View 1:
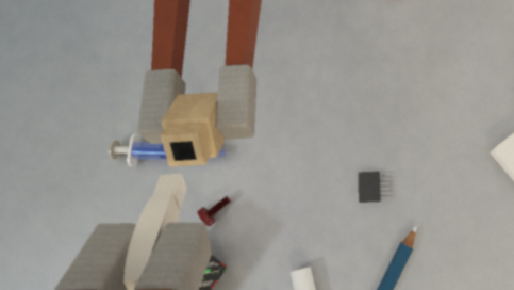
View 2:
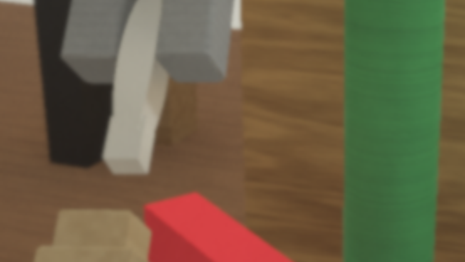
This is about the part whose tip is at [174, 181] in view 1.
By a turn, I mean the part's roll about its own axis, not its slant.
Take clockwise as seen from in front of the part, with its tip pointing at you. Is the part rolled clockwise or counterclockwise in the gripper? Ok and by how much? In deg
4° clockwise
